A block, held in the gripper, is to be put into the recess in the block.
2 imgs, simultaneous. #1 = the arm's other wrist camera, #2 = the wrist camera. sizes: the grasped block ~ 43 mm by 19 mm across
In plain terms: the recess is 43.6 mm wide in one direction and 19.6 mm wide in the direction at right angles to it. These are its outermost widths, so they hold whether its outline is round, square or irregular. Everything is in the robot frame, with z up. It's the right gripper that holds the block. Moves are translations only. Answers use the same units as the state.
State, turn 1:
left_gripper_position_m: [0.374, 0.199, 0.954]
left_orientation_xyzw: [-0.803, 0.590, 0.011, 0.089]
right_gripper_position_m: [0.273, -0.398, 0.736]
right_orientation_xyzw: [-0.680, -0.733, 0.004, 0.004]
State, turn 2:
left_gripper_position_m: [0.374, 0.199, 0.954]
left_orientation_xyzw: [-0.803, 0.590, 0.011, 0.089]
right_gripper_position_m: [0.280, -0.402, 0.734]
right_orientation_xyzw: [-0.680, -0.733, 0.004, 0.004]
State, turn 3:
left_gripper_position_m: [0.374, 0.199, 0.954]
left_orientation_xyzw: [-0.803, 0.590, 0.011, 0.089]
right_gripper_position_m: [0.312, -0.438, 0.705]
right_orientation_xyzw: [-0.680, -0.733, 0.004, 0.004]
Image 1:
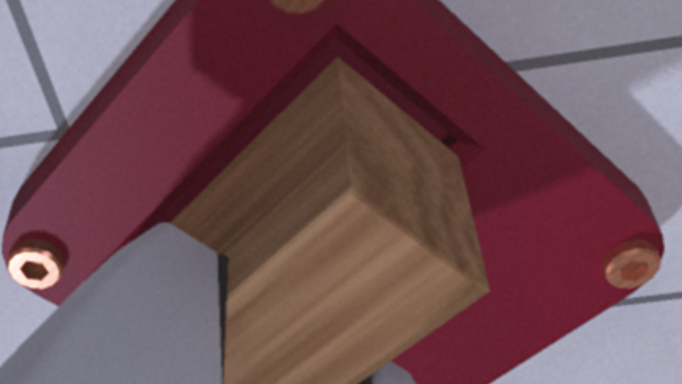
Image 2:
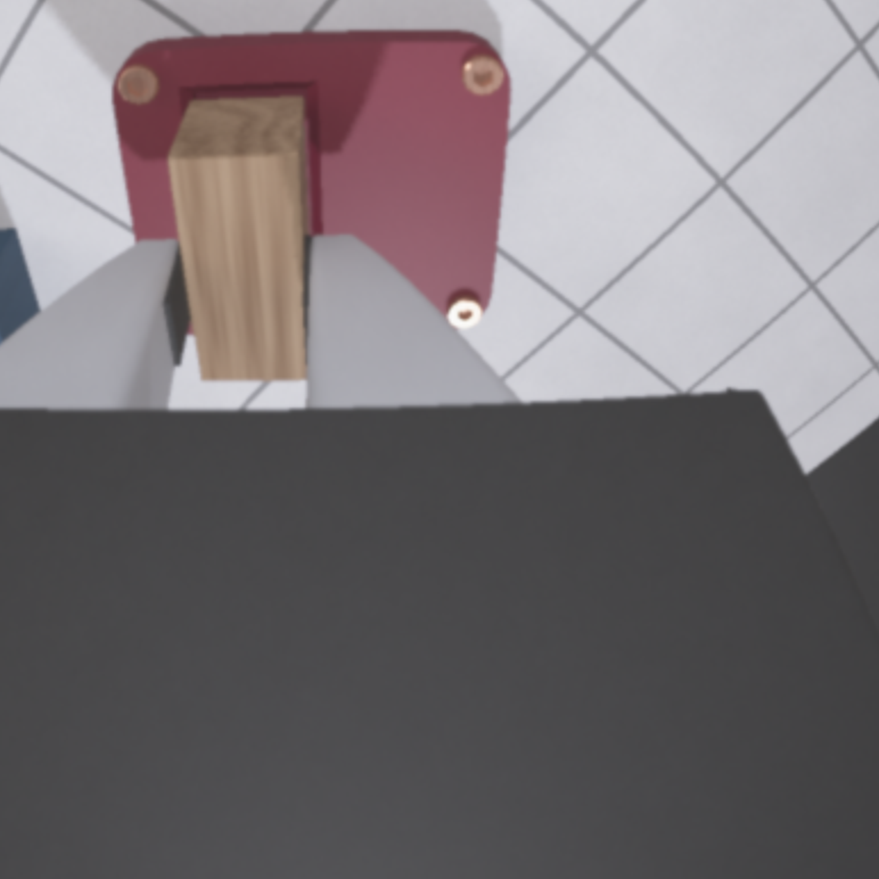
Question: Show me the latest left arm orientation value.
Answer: [-0.803, 0.590, 0.011, 0.089]
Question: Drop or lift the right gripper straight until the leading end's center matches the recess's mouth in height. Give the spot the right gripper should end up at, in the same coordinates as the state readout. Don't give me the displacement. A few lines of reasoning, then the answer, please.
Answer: Now at [0.312, -0.438, 0.705]
Move by [0.000, 0.000, -0.001]
x: 0.312 + 0.000 = 0.312
y: -0.438 + 0.000 = -0.438
z: 0.705 - 0.001 = 0.704
Answer: [0.312, -0.438, 0.704]
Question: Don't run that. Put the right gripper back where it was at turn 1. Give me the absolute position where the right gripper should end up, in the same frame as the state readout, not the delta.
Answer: [0.273, -0.398, 0.736]
